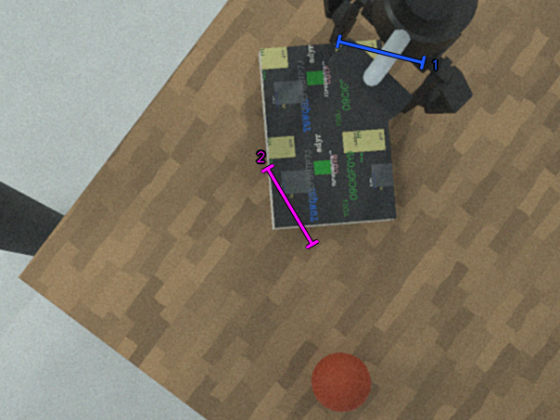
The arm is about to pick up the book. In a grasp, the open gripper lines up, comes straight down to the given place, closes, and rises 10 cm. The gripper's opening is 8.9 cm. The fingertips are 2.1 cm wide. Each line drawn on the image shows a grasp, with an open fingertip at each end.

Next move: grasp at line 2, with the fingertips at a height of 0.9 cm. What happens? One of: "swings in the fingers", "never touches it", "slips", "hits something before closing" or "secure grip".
hits something before closing
